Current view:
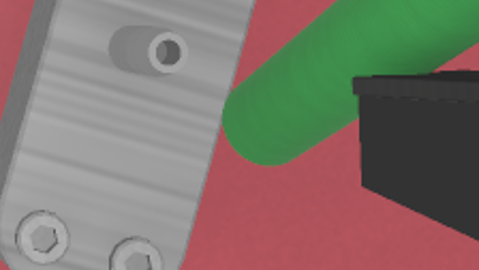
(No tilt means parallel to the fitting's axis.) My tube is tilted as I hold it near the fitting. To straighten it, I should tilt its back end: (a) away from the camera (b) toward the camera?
a
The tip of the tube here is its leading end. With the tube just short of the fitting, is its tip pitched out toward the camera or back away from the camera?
Back away from the camera
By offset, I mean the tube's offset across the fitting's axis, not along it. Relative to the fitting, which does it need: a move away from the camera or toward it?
toward
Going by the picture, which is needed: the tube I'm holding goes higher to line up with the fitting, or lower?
higher
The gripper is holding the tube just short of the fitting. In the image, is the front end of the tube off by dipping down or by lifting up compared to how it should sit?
down
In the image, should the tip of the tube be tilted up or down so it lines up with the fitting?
up
